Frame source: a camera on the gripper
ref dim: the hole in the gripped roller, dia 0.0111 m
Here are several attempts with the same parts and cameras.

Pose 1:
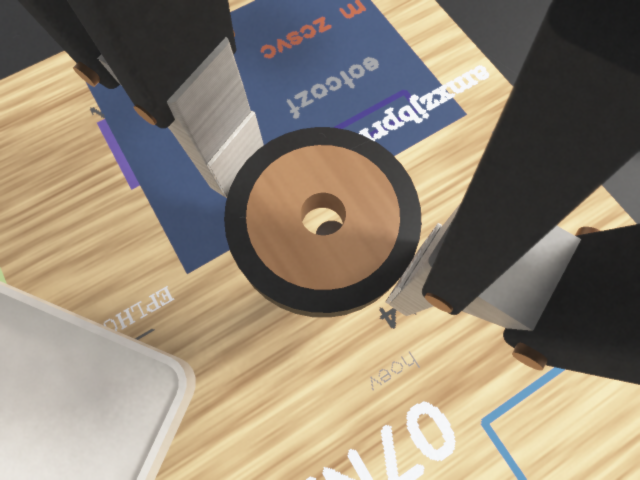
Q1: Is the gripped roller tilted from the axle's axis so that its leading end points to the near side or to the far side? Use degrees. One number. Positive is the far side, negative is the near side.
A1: 1

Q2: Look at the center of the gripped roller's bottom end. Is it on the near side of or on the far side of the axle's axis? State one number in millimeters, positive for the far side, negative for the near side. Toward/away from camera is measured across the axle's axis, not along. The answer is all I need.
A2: 0

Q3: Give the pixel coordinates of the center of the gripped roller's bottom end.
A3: (322, 227)

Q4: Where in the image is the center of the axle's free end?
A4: (331, 235)

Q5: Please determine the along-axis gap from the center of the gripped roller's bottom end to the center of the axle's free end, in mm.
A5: 8 mm

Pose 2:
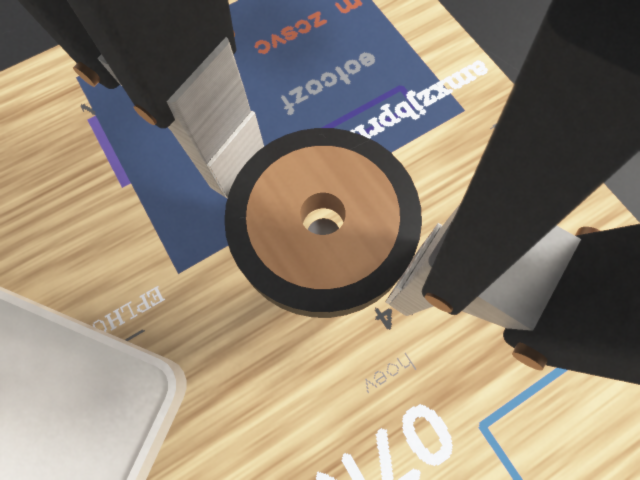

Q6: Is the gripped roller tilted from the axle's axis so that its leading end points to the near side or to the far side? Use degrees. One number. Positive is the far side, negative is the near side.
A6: 0

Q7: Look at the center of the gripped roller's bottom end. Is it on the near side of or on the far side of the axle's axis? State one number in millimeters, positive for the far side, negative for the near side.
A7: 0

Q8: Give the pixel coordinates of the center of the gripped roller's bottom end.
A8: (323, 227)

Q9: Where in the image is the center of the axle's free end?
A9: (323, 233)

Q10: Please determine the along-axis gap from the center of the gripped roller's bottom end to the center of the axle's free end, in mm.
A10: 4 mm

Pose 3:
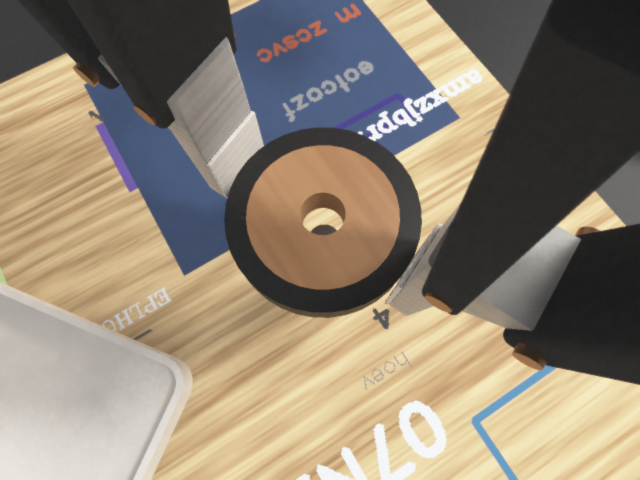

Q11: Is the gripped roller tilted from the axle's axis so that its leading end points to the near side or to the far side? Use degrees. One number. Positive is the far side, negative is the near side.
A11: 0

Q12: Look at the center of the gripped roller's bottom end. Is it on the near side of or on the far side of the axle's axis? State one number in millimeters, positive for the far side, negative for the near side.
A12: 0

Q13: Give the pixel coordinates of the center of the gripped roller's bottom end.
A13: (323, 227)

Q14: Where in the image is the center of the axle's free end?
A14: (324, 239)

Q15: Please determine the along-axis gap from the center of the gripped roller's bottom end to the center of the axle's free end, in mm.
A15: 11 mm

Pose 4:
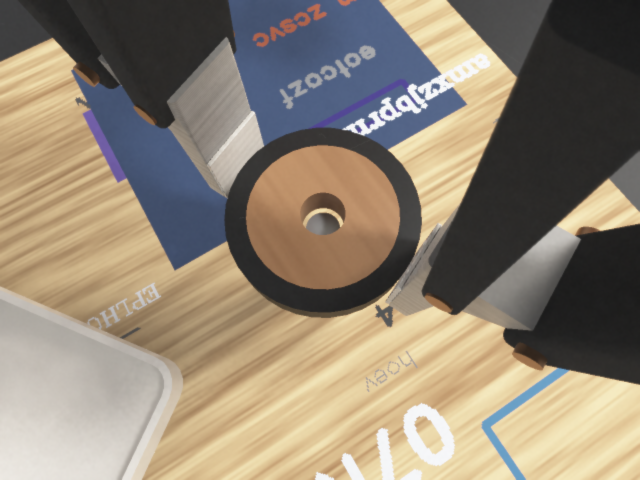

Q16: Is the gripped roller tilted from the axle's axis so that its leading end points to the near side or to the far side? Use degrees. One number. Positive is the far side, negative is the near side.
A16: 0

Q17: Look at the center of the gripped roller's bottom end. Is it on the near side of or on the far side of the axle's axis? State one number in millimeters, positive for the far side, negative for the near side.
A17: 0

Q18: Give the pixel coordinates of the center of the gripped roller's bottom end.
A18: (323, 227)

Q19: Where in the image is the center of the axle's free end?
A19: (323, 228)

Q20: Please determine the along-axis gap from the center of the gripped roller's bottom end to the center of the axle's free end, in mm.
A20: 0 mm
